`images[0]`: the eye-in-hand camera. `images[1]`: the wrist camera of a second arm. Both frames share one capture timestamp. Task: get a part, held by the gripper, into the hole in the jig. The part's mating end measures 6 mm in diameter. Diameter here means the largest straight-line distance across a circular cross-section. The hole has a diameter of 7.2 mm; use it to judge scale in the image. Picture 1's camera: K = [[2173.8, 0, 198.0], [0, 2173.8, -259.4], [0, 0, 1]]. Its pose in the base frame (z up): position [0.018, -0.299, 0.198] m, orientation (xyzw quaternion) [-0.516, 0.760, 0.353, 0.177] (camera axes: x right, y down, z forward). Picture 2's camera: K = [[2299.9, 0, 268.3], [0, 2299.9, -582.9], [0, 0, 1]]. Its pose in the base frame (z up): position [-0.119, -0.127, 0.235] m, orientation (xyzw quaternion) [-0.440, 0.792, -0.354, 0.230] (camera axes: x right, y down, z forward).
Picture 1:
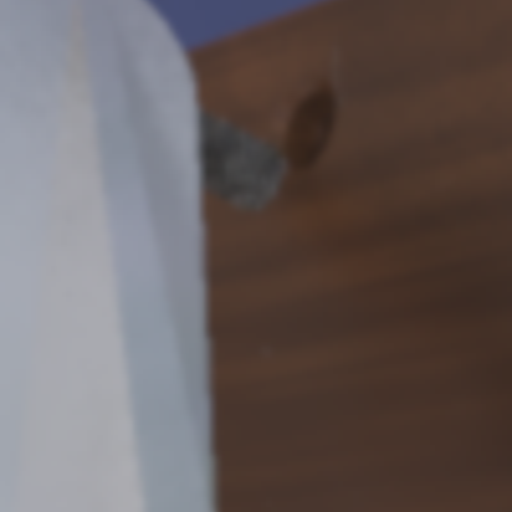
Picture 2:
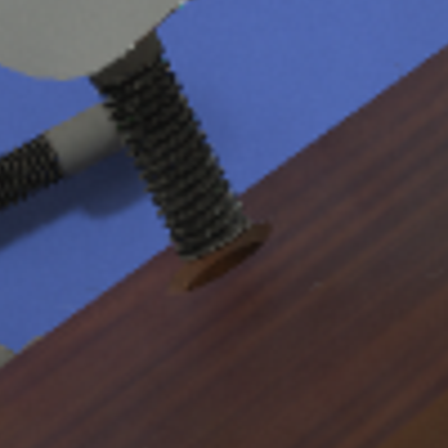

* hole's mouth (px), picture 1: (301, 125)
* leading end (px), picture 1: (261, 179)
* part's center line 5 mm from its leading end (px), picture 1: (218, 157)
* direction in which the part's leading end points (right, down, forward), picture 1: [0.74, 0.46, 0.48]
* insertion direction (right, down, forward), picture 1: [0.78, 0.42, 0.46]
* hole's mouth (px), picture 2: (220, 257)
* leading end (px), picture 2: (216, 242)
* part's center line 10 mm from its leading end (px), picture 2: (153, 117)
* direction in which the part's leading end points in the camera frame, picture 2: [0.46, 0.88, -0.09]
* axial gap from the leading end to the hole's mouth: 2.6 mm
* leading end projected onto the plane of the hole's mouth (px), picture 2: (233, 273)
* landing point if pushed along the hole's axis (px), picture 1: (284, 189)
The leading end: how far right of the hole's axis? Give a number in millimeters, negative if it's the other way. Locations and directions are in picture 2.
0.3
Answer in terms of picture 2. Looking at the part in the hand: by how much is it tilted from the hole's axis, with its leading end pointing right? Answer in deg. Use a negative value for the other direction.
-2
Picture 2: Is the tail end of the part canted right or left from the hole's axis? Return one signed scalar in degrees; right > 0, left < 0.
2
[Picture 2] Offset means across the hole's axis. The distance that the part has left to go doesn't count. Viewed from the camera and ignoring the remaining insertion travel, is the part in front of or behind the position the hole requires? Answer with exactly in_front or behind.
in_front
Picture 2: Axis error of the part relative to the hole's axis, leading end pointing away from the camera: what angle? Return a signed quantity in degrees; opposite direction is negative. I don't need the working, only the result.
-3
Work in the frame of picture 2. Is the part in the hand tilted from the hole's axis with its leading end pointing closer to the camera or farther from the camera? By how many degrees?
3° closer
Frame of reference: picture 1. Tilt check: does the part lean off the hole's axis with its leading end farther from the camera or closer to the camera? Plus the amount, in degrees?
2° farther
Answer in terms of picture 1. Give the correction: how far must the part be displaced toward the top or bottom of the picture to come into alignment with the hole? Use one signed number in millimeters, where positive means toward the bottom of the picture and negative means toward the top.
-5.5 mm
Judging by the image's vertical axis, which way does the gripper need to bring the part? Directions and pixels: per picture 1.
Up
